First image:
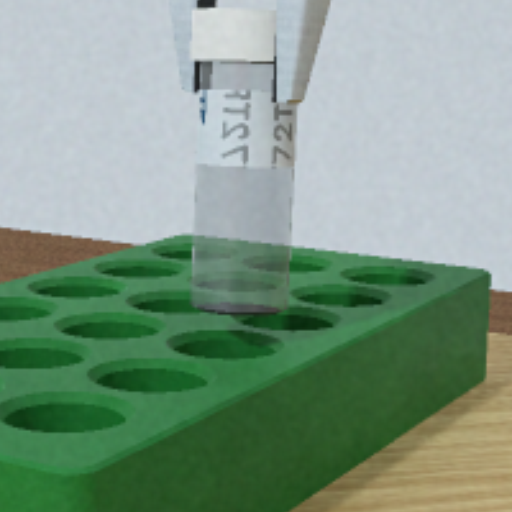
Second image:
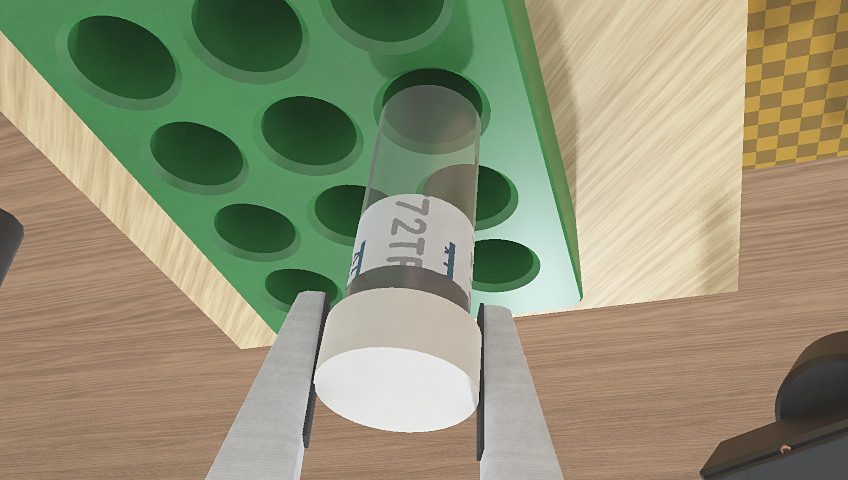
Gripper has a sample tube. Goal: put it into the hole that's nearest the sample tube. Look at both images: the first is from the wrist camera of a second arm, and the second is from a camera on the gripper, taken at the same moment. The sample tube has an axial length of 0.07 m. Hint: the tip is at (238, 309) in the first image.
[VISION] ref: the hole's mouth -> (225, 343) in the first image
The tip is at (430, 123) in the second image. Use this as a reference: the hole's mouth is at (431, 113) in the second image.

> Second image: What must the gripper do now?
Tilt the sample tube's tail end 2° right and 4° farther from the camera, pivoting on its tip. Move the sample tube 0.42 cm farther from the camera. Then slide it straight in.
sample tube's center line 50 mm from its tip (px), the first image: (248, 99)
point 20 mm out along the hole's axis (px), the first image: (226, 261)
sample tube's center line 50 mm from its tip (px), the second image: (408, 297)
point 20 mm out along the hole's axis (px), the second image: (427, 174)
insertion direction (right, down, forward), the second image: [0.05, -0.79, 0.61]
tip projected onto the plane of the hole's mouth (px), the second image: (432, 100)
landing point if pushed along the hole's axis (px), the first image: (237, 341)

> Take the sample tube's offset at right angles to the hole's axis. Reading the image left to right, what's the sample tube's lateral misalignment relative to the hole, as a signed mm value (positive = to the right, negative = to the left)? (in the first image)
+3.1 mm

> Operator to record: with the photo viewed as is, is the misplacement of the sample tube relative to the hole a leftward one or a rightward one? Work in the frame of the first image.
Rightward

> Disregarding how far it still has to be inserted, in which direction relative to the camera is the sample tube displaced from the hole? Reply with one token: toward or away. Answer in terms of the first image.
away
